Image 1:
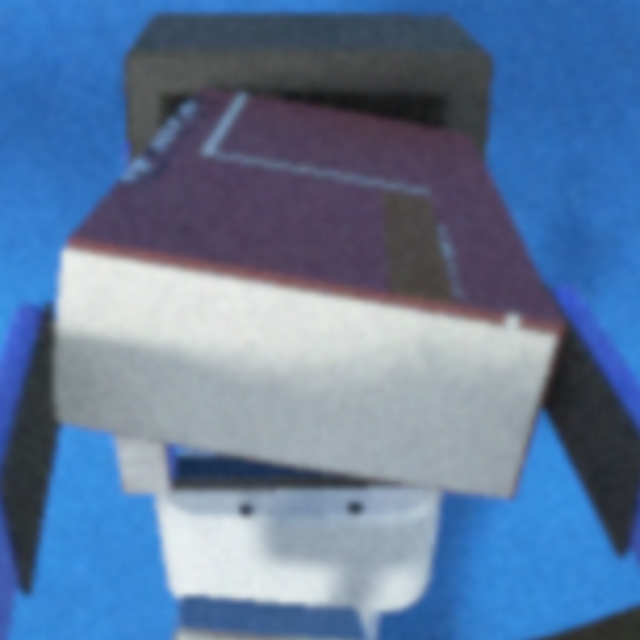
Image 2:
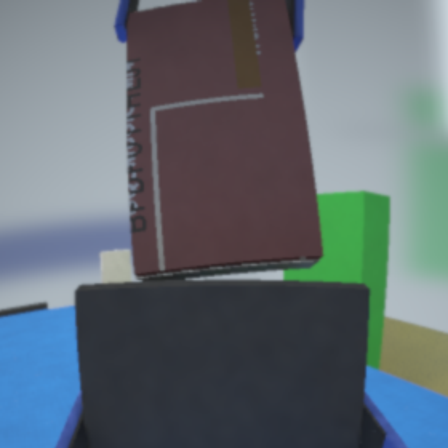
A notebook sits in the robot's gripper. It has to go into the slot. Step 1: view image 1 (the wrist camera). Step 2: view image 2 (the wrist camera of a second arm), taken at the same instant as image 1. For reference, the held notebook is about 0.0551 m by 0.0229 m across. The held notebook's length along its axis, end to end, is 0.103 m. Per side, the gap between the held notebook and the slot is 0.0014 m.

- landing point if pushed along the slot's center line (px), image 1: (325,158)
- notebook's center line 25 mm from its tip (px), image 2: (223,195)
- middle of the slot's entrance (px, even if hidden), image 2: (217,281)
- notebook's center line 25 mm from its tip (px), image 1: (322,195)
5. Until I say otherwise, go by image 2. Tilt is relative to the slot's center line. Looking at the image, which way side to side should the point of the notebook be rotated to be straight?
Left
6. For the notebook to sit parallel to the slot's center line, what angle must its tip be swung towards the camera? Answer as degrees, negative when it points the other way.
-3.5
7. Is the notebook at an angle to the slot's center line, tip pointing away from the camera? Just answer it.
no
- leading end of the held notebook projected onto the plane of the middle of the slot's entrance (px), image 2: (230,281)
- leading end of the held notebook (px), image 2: (230,271)
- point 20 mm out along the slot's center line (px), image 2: (217,219)
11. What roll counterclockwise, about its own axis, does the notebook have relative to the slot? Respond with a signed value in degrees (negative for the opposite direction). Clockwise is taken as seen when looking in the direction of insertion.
-9.3
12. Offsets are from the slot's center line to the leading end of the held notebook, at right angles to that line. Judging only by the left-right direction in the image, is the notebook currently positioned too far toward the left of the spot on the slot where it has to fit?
No
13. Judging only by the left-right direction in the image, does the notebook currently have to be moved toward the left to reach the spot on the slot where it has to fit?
Yes
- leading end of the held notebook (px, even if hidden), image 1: (326,163)
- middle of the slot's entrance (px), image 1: (306,156)
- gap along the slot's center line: 3.3 mm
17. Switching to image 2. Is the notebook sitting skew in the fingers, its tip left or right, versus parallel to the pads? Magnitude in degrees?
7.7° right
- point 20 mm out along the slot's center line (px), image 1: (309,187)
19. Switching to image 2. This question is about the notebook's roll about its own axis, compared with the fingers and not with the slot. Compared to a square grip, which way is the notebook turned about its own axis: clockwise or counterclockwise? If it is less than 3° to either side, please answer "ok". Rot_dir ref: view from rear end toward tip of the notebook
clockwise
